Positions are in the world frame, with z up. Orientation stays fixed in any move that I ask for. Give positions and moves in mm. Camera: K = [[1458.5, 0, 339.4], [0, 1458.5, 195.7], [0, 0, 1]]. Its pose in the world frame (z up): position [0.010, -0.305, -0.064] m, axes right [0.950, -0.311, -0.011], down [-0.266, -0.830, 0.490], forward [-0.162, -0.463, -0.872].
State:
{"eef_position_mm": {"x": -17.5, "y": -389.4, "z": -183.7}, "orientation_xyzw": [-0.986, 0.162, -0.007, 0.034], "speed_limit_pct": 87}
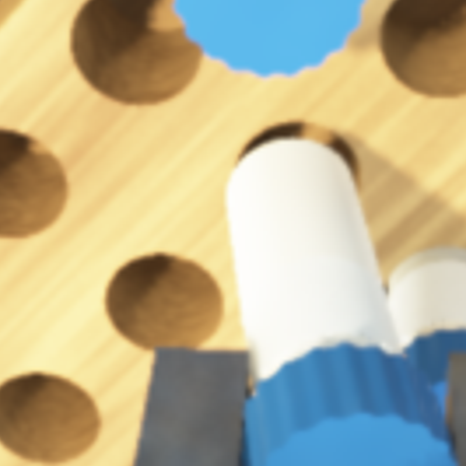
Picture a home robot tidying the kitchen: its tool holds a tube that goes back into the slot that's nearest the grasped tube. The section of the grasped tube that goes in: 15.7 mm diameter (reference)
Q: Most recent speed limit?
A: 87%

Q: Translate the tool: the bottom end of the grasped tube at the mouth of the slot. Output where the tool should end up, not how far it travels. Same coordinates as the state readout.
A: {"x": -18.3, "y": -393.4, "z": -194.6}
